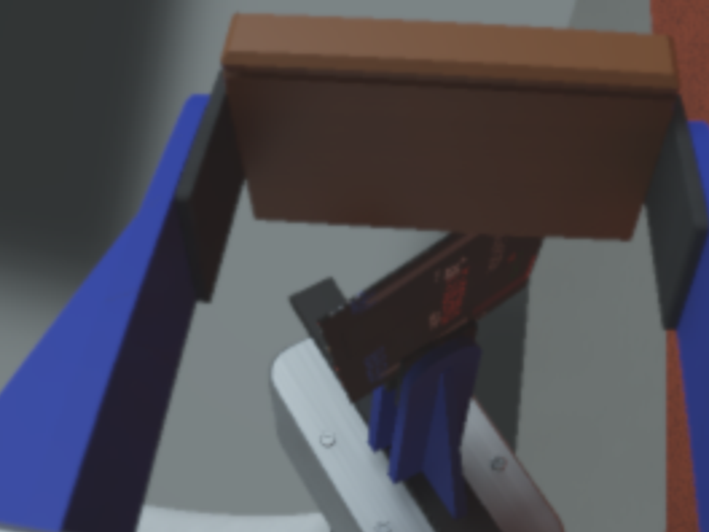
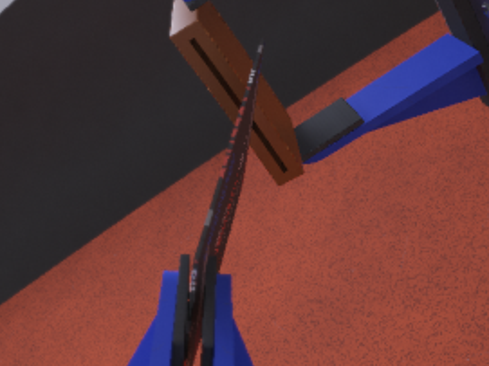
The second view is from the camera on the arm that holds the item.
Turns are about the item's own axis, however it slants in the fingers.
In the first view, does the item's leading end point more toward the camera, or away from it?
toward
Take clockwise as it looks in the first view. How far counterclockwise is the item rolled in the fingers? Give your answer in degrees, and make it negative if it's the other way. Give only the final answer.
2.4
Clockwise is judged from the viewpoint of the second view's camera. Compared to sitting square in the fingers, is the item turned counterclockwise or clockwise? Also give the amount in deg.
clockwise, 2.4°
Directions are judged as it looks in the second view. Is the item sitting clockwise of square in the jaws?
yes
